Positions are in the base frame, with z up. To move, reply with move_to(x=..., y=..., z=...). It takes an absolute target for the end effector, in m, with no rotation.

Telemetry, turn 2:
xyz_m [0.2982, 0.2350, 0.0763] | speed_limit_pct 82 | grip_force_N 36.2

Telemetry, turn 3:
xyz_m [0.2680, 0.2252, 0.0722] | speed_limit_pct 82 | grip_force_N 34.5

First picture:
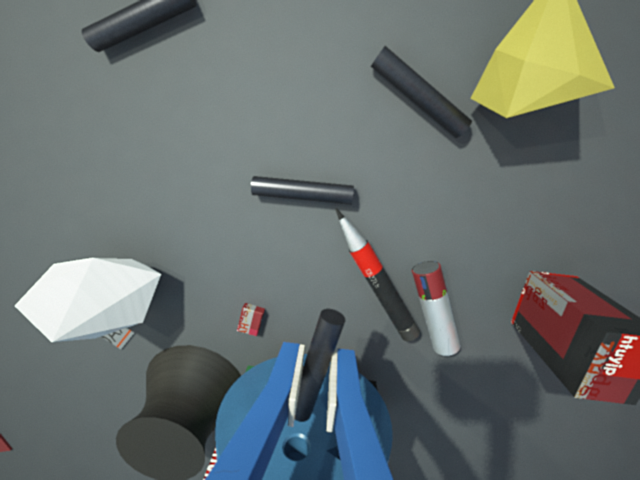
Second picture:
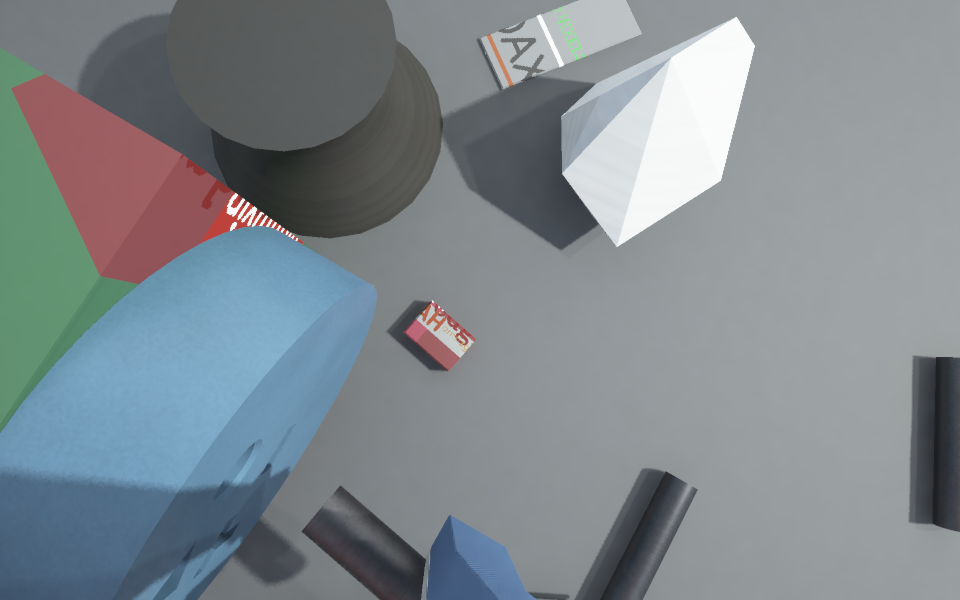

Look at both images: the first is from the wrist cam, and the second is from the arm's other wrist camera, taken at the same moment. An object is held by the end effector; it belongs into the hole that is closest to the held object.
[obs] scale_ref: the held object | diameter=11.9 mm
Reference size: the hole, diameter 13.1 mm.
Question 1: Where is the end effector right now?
[0.2680, 0.2252, 0.0722]
